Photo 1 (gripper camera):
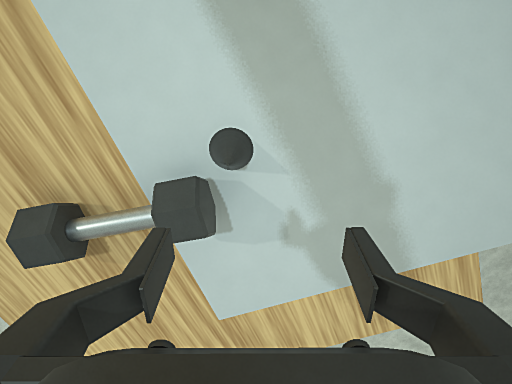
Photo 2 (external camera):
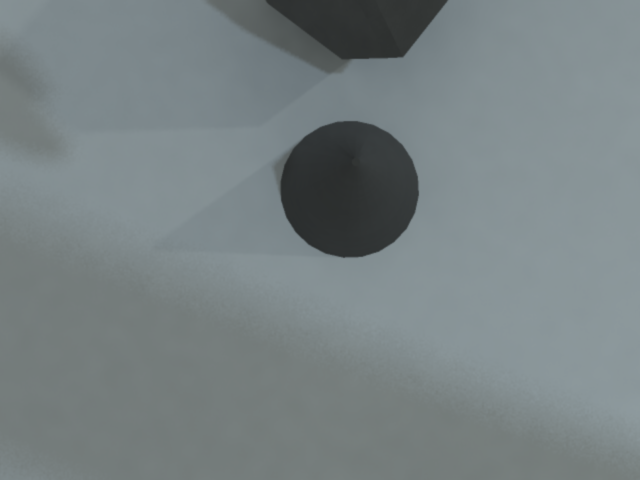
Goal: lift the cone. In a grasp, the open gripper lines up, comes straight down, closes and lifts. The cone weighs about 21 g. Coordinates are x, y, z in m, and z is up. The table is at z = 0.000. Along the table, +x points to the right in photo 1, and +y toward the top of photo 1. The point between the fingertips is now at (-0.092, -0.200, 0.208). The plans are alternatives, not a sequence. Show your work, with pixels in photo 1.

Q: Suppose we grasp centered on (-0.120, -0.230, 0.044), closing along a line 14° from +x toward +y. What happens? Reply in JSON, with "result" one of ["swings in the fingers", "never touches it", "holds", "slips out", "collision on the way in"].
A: Open fingertips: (192, 169) and (260, 153)
Their height above the table: 0.044 m
Way in: clear.
Between the pads: nothing. They close 0.003 m short of it.
Answer: {"result": "never touches it"}

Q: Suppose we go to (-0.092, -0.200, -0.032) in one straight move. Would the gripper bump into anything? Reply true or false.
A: Path of the gripper's tip: (258, 243) to (257, 108)
Height above the table: 0.208 m to -0.032 m
After 0.208 m, a finger hits the table at (289, 121).
Answer: true
